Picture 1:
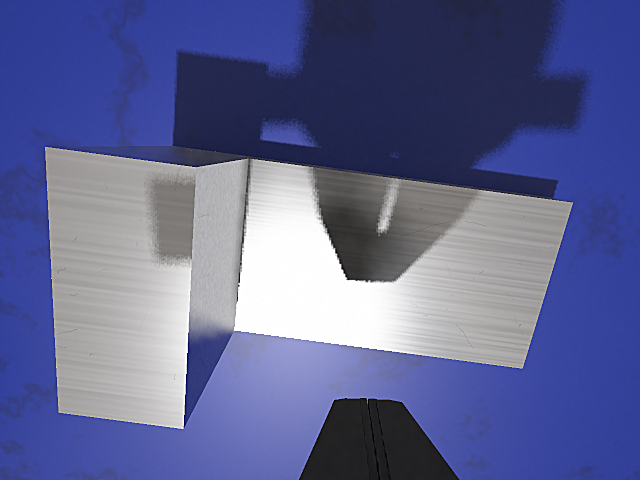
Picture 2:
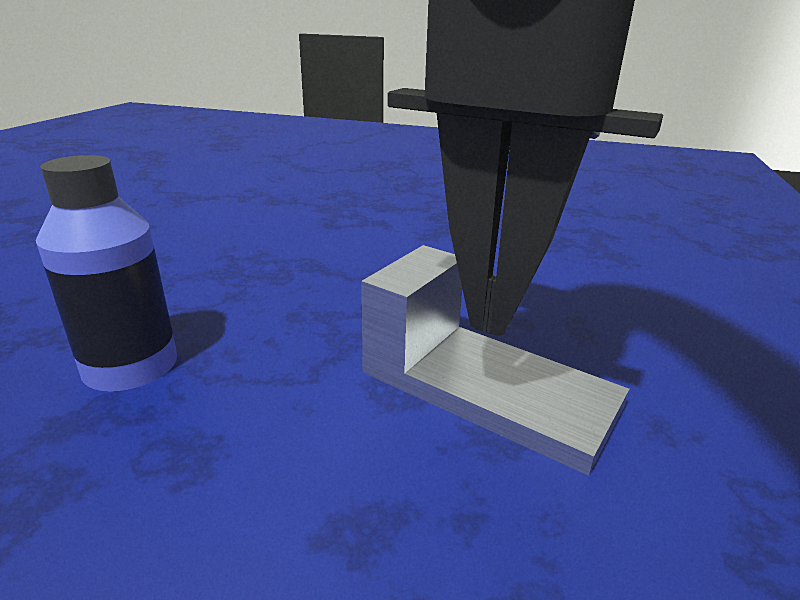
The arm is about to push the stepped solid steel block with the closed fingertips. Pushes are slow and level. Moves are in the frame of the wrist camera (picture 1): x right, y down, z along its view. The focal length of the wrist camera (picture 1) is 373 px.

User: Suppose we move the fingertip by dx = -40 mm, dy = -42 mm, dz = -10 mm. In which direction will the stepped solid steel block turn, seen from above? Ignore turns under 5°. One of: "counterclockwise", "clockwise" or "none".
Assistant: none

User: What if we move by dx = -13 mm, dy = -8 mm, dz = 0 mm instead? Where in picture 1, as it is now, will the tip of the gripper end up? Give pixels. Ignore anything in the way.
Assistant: [309, 371]

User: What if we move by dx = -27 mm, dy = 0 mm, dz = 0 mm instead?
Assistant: [252, 404]

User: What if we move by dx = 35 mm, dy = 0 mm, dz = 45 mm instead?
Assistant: [449, 348]

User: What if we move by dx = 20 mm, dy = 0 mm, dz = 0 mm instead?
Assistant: [454, 405]

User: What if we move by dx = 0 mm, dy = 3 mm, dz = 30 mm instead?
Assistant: [354, 371]

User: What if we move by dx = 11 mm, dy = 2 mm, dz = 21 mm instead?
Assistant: [394, 378]

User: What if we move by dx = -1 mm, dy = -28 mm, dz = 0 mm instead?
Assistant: [361, 285]

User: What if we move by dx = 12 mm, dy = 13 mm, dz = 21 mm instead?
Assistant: [398, 419]
